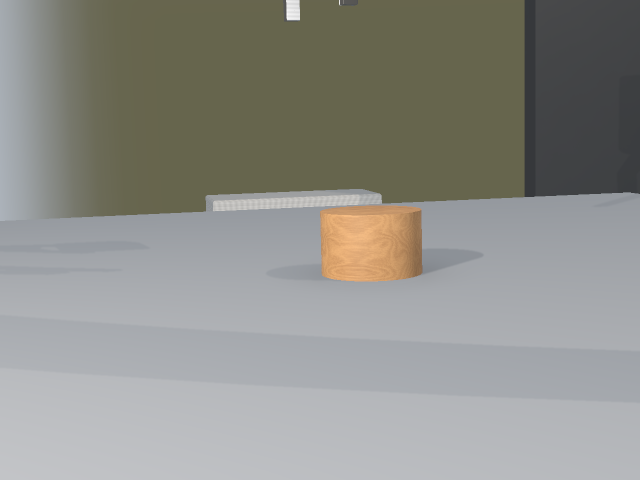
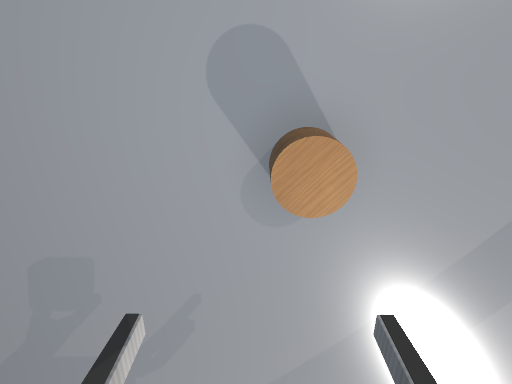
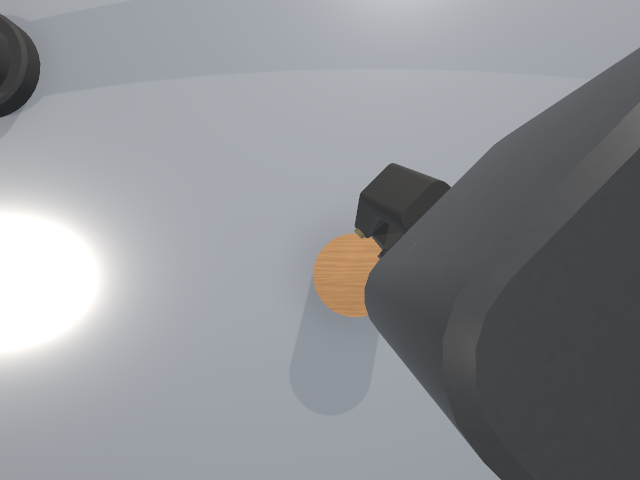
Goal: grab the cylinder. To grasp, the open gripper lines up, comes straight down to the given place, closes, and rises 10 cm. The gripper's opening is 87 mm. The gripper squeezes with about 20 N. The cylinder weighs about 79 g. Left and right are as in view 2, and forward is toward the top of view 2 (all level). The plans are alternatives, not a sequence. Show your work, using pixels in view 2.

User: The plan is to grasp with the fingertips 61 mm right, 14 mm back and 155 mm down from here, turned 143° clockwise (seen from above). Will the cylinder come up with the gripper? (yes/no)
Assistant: Open fingertips: [288, 227] and [374, 170]
Their height above the table: 12 mm
Way in: clear.
The fingers overlap it by 28 mm from their tips.
They meet a corner or a slope.
That's too steep for friction to hold.
Answer: no

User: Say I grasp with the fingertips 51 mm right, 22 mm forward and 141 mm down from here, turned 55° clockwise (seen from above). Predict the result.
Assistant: Open fingertips: [293, 118] and [351, 206]
Their height above the table: 26 mm
Way in: clear.
The fingers overlap it by 15 mm from their tips.
Width at the pads: 62 mm
Once gripped, the pads press on it about 15° from head-on.
Weight: about 79 g
Center of mass: [309, 171], 12 mm horizontally from the middle of where it's gripped
The pads can hold that.
Answer: It's held firmly, and lifts cleanly.

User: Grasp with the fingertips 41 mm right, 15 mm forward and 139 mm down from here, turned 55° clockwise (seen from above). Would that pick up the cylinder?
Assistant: Open fingertips: [279, 128] and [339, 215]
Their height above the table: 28 mm
Way in: clear.
The fingers overlap it by 12 mm from their tips.
Width at the pads: 64 mm
Once gripped, the pads press on it head-on.
Weight: about 79 g
Center of mass: [309, 171], 0 mm horizontally from the middle of where it's gripped
The pads can hold that.
Answer: Yes.
